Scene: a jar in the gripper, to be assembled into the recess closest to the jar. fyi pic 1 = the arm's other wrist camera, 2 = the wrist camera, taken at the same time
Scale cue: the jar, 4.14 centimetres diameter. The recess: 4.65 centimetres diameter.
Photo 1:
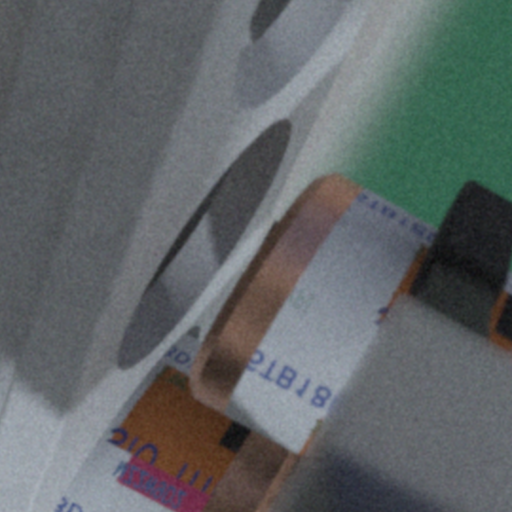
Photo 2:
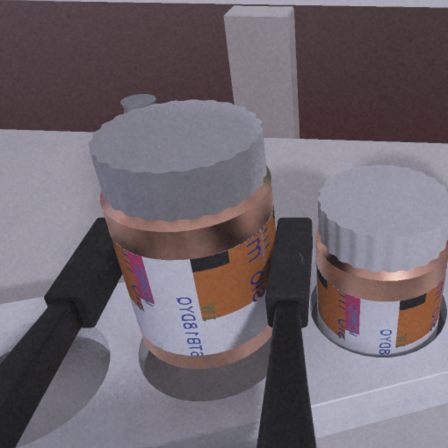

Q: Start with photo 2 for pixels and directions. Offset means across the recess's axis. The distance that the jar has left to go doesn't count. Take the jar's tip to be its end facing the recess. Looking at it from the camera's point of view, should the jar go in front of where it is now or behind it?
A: behind
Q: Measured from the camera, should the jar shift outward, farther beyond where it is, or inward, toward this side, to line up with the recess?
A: Outward
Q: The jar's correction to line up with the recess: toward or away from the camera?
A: Away
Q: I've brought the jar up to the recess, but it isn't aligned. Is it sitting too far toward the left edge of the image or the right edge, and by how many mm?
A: The right edge, 1 mm
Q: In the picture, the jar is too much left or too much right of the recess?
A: Too much right
